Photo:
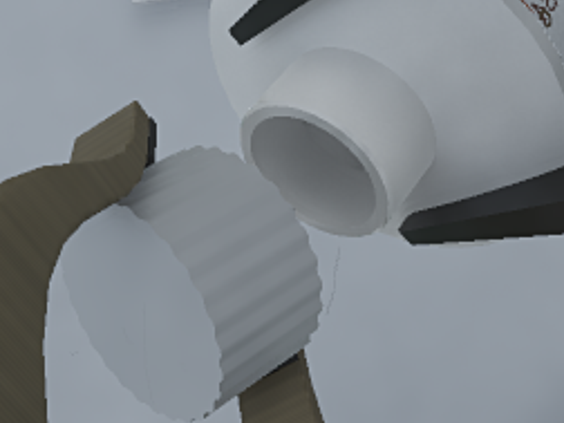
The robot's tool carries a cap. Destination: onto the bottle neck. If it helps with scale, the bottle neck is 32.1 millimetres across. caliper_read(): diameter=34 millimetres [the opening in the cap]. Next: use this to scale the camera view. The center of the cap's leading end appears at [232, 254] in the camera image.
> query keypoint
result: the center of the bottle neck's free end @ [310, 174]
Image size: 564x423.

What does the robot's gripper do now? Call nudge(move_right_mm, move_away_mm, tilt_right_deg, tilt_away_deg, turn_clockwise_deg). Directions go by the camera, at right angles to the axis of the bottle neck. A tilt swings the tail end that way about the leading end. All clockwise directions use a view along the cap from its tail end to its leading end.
nudge(1.5, 2.5, 16, 11, 0)
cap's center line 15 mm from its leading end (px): [165, 293]
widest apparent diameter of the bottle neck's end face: 171 px
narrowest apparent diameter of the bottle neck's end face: 96 px
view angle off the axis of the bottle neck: 56 degrees
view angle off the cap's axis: 54 degrees
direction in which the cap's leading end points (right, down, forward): [0.74, -0.40, 0.54]
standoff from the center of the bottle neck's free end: 23.7 mm
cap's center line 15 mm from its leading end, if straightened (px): [178, 318]
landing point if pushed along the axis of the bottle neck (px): [309, 162]
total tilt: 19 degrees
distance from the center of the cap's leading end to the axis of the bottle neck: 2.9 mm
